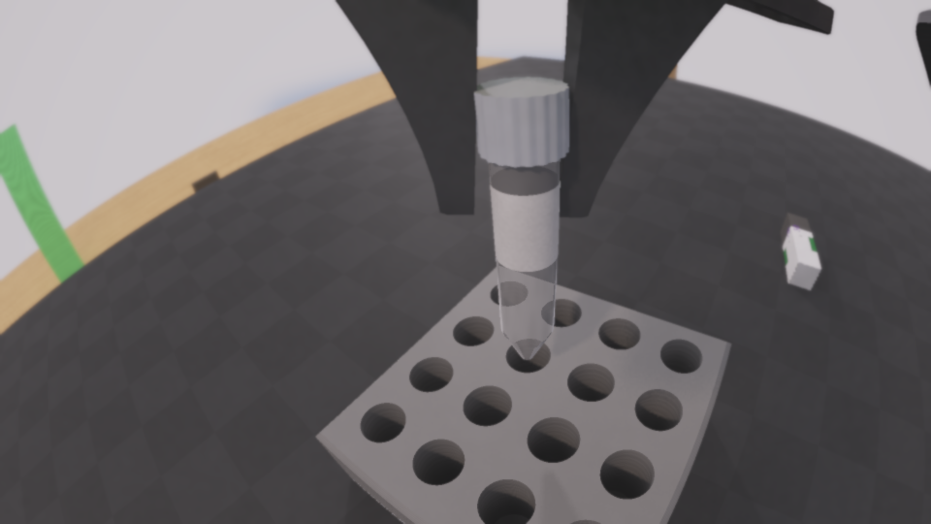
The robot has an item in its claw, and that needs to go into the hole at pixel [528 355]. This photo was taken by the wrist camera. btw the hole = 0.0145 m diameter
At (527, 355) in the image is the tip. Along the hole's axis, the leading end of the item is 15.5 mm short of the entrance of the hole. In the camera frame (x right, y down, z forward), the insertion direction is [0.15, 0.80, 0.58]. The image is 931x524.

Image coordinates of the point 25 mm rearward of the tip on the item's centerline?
(527, 285)
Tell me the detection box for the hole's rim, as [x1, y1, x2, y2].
[505, 338, 550, 372]
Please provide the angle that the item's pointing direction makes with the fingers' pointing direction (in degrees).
6
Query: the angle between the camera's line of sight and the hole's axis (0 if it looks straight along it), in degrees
40
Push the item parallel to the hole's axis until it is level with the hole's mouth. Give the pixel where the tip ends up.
(529, 388)
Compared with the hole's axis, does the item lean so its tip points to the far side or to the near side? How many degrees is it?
1° to the far side
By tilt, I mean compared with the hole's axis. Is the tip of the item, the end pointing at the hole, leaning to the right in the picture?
No
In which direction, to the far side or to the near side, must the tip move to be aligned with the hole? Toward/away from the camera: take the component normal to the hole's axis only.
far side
